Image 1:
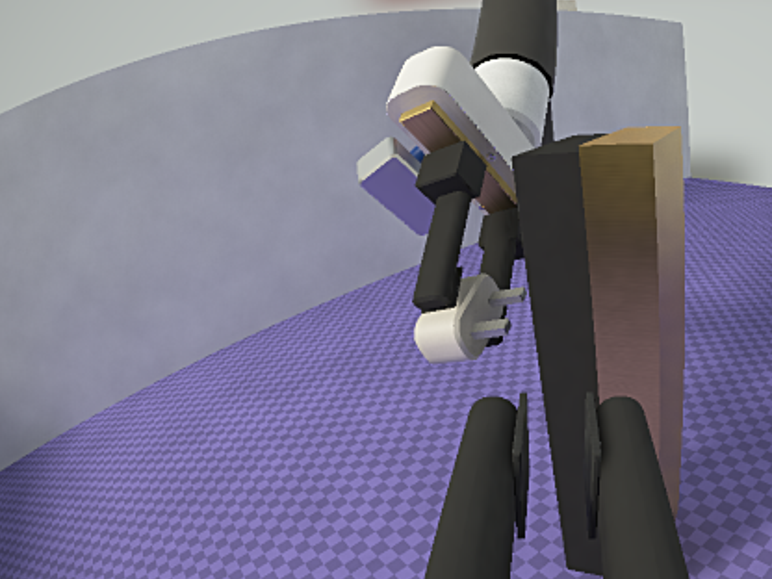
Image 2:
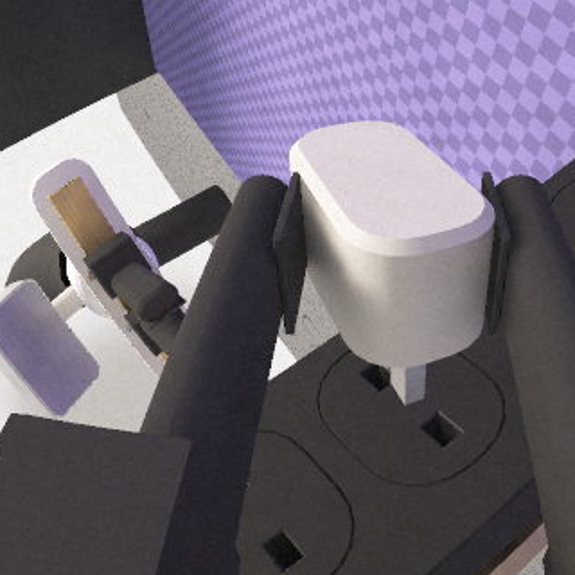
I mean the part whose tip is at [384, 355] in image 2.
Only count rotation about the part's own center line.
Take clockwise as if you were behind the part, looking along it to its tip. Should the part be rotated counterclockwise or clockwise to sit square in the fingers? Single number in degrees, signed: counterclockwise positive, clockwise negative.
-24
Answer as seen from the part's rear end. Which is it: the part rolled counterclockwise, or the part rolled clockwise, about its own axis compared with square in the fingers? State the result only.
Counterclockwise
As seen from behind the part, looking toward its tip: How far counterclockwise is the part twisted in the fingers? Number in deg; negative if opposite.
24
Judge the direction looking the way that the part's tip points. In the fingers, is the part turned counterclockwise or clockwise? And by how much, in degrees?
24° counterclockwise
